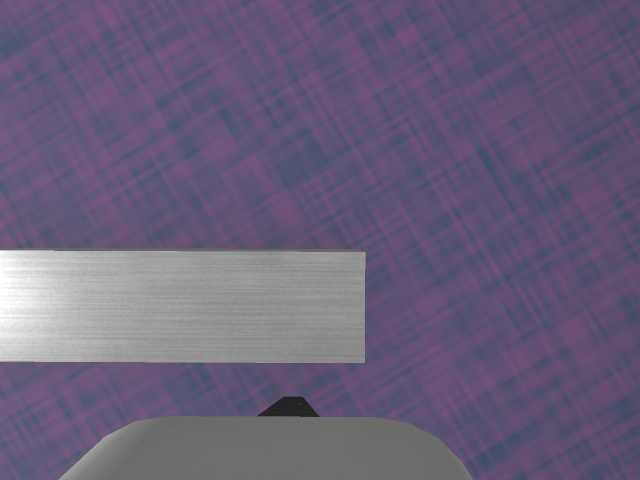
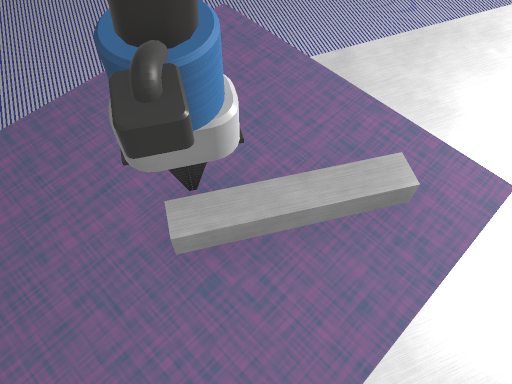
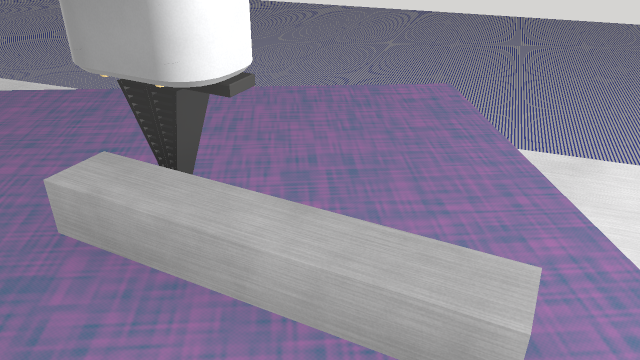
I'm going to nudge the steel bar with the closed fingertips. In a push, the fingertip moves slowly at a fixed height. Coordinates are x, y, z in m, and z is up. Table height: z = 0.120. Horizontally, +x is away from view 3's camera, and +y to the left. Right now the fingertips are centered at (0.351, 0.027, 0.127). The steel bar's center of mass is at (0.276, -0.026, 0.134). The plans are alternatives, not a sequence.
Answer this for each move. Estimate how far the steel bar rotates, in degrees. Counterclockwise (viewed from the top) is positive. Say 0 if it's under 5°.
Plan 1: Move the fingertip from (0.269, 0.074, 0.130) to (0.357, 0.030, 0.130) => -31
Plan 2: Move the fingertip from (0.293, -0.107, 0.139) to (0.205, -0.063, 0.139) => -33
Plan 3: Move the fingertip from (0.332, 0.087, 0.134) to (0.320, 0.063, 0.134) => 0
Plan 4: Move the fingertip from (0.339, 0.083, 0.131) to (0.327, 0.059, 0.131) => 0
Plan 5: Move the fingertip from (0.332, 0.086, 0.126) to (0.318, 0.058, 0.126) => 0
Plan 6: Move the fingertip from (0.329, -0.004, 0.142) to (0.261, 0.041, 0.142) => 32
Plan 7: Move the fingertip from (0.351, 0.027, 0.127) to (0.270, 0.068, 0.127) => 32
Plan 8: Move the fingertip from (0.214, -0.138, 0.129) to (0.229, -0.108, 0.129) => 0
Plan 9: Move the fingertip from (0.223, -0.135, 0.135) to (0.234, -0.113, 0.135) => 0
